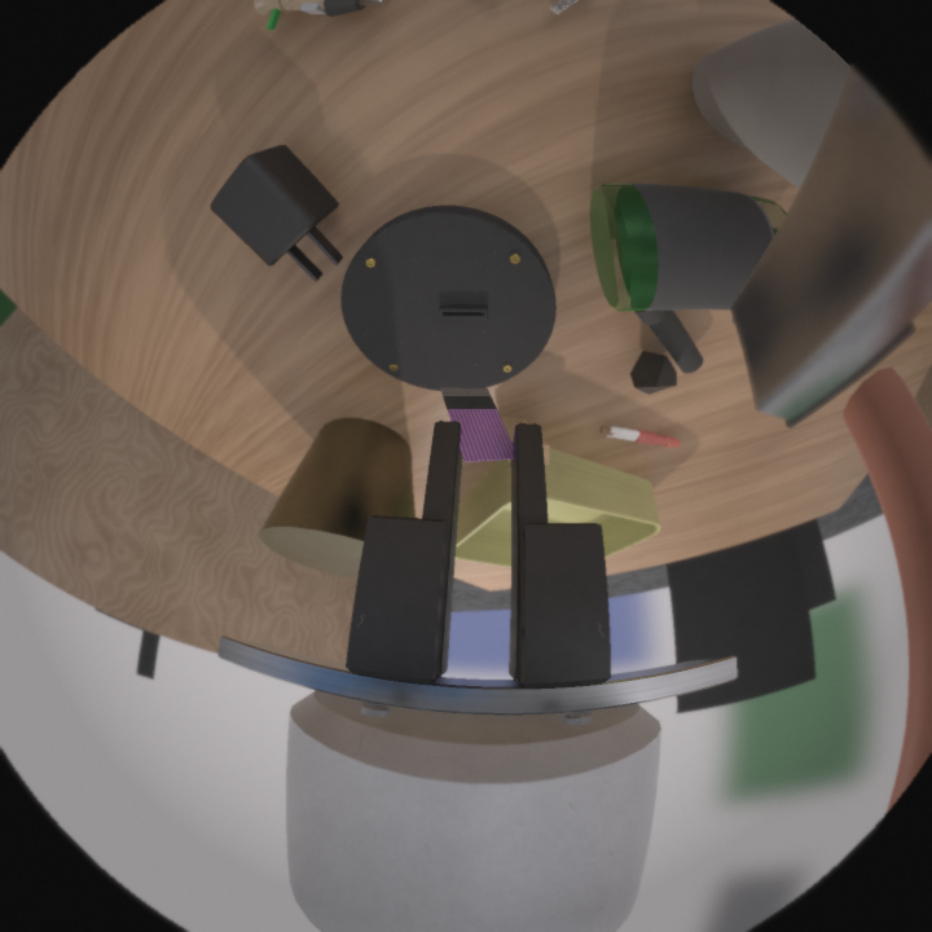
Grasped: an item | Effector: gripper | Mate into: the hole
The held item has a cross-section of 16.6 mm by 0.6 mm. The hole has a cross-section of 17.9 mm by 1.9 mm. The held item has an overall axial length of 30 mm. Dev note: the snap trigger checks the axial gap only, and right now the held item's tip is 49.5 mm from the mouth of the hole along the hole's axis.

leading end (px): (464, 388)
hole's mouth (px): (463, 314)
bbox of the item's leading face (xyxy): [440, 387, 487, 390]
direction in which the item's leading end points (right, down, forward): [-0.26, -0.78, 0.57]
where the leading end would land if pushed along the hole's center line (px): (471, 310)
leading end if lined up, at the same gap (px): (454, 392)
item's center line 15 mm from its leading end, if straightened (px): (461, 423)
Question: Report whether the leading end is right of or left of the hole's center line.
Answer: right
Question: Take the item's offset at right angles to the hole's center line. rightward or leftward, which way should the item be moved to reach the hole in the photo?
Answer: leftward
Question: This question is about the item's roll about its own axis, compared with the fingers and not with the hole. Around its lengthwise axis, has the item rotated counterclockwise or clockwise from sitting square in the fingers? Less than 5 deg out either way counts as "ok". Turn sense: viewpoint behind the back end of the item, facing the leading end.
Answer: clockwise
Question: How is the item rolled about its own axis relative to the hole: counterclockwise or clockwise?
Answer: clockwise
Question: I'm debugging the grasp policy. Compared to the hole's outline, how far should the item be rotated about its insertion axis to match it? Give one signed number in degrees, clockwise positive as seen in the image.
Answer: -16°
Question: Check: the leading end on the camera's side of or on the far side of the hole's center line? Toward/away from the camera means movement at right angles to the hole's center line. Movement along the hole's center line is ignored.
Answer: camera's side
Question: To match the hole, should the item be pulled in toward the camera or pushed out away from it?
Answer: Pushed out
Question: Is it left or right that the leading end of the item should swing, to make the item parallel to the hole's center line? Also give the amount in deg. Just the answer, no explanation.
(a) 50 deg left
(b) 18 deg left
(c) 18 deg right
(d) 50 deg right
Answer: c
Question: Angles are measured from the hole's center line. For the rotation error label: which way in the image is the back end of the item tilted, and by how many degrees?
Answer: Right, 18°
